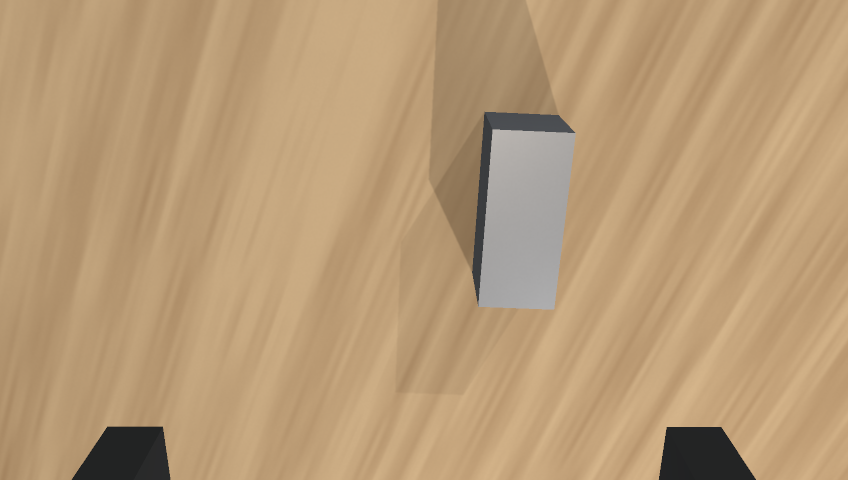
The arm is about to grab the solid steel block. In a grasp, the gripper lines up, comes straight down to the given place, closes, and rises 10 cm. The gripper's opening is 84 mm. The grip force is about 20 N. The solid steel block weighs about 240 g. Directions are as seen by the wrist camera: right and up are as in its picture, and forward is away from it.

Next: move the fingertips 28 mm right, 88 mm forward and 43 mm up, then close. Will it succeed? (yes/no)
yes
